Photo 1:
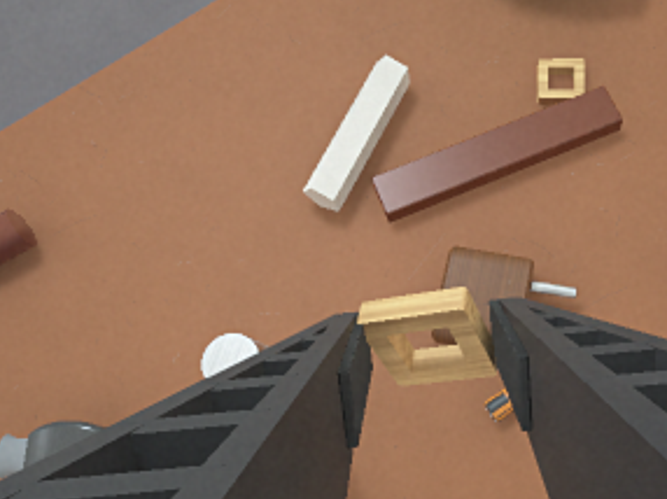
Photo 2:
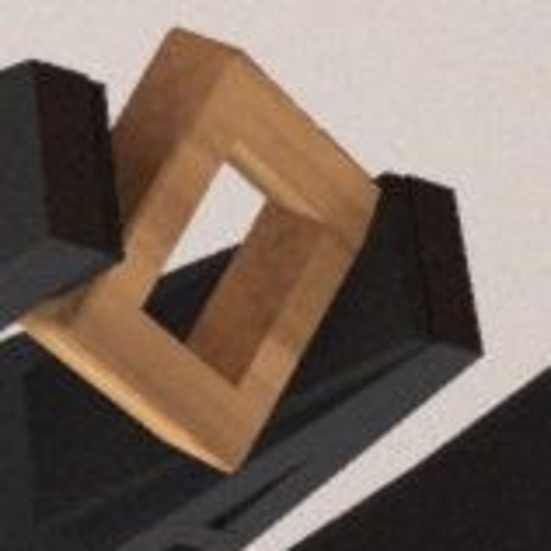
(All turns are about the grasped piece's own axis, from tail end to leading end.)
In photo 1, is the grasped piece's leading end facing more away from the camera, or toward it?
Away

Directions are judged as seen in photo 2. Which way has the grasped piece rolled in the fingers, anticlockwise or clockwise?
Clockwise

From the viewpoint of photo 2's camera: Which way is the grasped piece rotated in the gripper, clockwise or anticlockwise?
Clockwise

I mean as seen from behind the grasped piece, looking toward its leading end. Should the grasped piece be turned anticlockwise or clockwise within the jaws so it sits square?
Clockwise
